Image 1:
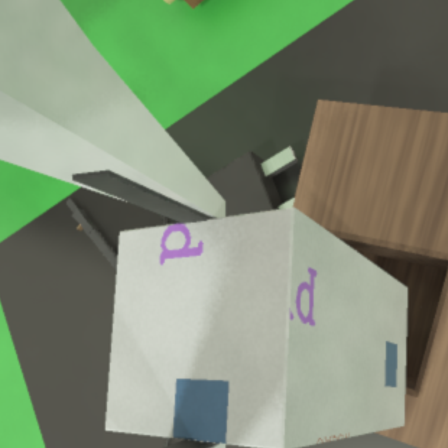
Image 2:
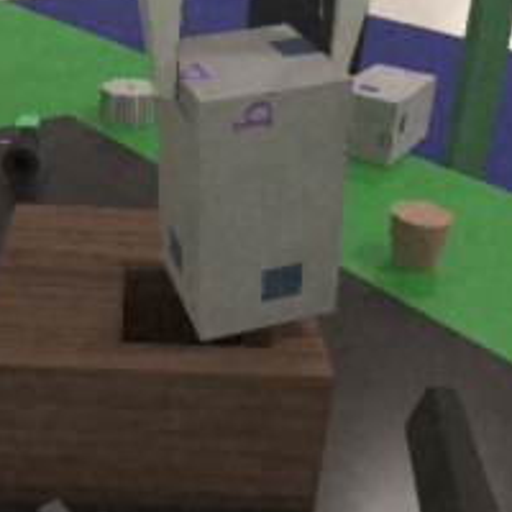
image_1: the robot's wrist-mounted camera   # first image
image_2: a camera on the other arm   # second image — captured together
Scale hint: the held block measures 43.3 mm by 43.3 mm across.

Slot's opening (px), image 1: (367, 309)
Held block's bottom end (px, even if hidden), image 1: (342, 355)
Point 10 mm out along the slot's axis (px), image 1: (360, 308)
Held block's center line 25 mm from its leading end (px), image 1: (309, 349)
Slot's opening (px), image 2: (190, 301)
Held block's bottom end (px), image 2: (243, 283)
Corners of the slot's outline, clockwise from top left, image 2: (125, 263), (250, 269), (266, 344), (120, 338)
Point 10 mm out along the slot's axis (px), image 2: (192, 274)
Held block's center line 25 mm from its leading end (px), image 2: (244, 218)
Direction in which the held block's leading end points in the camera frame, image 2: [0.03, 0.89, 0.45]
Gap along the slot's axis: 8.9 mm
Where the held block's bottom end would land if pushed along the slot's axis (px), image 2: (241, 306)
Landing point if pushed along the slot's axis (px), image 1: (349, 354)
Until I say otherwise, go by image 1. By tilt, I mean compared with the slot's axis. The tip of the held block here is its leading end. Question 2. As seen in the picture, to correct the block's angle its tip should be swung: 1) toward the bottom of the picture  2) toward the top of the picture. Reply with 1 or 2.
2
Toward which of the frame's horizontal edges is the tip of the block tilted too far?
Toward the bottom edge
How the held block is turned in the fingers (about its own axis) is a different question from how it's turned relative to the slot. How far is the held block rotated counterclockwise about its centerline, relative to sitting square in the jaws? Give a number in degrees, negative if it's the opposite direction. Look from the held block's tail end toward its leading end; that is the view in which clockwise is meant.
0
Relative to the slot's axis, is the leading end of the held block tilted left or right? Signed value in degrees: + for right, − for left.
5
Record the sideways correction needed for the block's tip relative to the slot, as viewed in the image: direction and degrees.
Left, 5°
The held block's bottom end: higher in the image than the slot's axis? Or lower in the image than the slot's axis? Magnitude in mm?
15.4 mm lower
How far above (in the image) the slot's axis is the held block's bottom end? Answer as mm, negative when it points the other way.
-15.4
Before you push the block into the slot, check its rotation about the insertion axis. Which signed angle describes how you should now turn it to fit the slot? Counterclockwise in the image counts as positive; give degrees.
-15°
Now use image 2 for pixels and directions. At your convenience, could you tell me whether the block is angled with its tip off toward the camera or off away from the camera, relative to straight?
Away
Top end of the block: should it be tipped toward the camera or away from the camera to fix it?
away
